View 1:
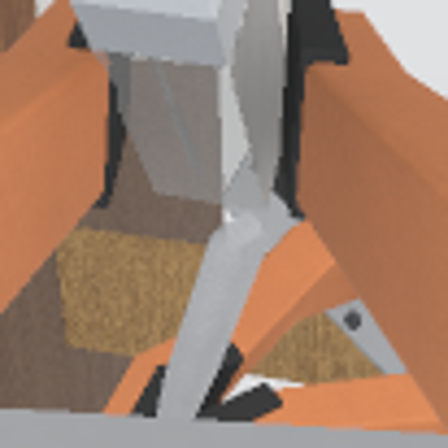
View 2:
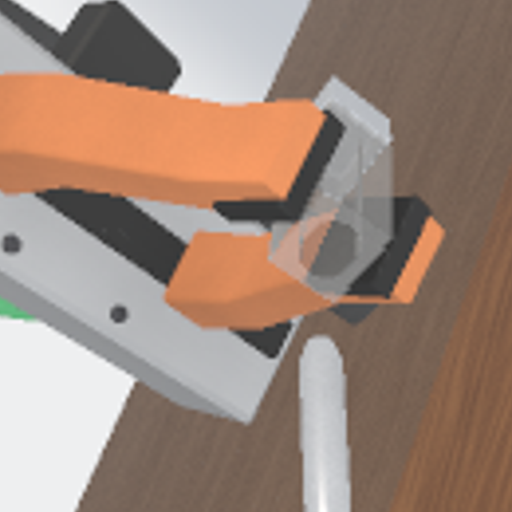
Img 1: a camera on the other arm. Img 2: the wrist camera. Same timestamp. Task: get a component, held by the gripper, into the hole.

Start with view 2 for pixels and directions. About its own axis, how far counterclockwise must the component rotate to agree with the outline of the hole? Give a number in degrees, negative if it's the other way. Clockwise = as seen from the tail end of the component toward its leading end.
-37

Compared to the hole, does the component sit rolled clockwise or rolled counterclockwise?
Counterclockwise

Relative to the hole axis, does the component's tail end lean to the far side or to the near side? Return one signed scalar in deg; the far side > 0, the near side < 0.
21

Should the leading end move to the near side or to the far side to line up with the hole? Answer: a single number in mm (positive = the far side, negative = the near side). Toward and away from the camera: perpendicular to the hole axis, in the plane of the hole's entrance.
-1.8

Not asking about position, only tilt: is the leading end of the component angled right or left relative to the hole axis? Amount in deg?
Left, 5 degrees

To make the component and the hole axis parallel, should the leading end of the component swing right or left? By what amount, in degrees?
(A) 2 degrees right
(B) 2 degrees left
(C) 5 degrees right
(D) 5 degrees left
C

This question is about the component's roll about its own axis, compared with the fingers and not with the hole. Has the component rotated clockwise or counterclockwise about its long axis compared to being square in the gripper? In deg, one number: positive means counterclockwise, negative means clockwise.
0

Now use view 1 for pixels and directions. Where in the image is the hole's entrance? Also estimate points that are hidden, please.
(226, 140)

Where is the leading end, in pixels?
(244, 228)

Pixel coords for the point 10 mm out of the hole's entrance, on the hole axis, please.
(235, 171)

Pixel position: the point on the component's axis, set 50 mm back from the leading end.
(187, 381)

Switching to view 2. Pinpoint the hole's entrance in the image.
(329, 249)

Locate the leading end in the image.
(320, 346)

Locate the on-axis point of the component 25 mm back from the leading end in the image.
(326, 482)

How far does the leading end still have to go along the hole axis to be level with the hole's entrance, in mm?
26.5 mm

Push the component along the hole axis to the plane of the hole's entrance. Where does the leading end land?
(325, 258)

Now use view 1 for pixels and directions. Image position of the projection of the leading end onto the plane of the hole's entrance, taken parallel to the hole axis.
(219, 151)
